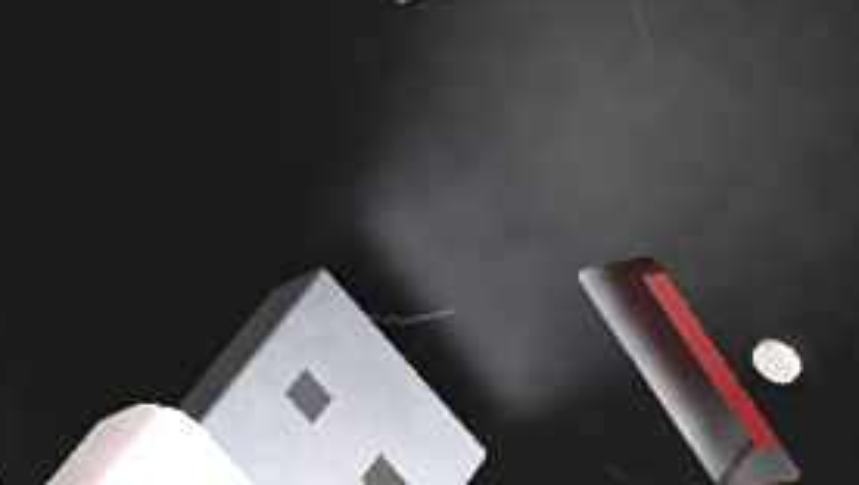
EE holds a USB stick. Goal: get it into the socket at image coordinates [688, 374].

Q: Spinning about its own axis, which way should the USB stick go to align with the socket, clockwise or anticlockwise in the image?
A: It should go clockwise.
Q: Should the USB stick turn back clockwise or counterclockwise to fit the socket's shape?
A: clockwise
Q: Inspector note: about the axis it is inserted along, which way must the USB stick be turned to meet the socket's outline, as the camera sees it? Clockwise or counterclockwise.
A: clockwise
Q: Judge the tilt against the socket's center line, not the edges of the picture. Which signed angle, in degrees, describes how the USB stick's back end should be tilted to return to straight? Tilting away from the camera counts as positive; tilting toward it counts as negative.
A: -2°
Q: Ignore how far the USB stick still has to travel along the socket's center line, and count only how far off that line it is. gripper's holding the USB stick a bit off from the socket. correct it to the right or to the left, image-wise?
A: to the right
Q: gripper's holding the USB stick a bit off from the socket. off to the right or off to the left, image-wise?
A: to the left
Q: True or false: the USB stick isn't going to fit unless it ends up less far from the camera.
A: True
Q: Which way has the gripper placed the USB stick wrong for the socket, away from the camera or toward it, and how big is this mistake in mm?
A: Away from the camera, 12.2 mm.
